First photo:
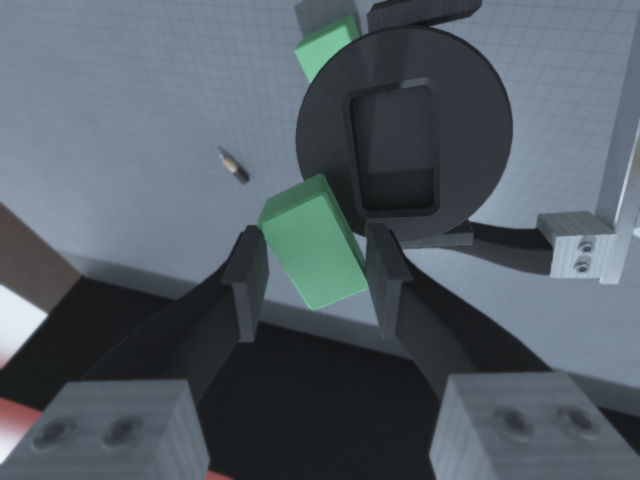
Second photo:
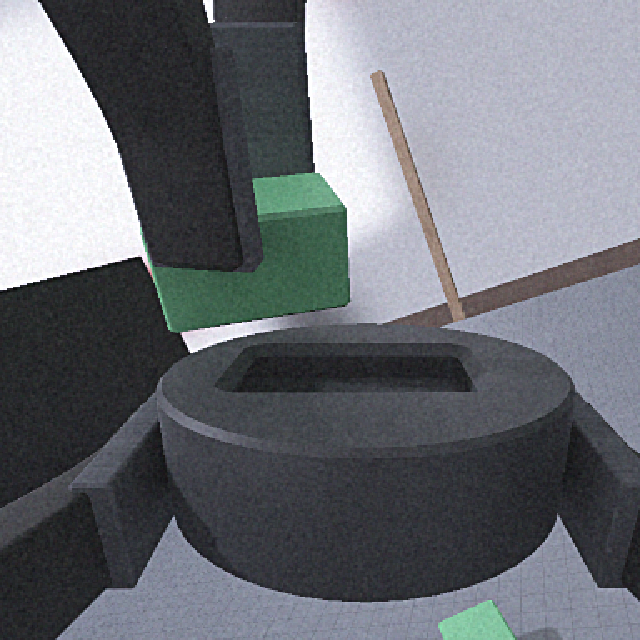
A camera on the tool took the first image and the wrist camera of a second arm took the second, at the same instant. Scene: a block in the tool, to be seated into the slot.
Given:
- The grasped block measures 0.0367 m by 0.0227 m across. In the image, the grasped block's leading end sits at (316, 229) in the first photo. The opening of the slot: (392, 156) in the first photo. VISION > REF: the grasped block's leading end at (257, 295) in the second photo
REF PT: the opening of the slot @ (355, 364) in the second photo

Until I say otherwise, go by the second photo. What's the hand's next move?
Swing the block's back end 3.2 degrees right and 19.1 degrees to the far side, pivoting on its leading end. Turn it 15.8 degrees clockwise, as seen from its back end. Shift the block 18 mm right and 31 mm to the near side. Then guide it straight in.

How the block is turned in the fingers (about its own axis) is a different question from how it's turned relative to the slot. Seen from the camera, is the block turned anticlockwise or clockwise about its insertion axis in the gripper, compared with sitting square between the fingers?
Anticlockwise

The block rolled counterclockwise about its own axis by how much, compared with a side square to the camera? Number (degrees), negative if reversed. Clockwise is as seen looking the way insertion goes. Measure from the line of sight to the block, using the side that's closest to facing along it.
2.5

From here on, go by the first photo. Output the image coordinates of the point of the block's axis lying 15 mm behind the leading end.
(316, 248)

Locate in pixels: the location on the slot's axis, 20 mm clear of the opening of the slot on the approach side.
(383, 174)

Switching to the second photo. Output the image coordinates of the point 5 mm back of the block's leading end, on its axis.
(253, 274)

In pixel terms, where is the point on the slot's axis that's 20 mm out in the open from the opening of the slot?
(354, 242)

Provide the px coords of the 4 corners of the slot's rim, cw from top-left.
(256, 346), (457, 345), (484, 387), (224, 387)

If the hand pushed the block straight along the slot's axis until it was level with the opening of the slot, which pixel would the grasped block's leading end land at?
(259, 328)

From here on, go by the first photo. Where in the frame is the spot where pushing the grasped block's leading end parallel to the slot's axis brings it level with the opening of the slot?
(322, 221)
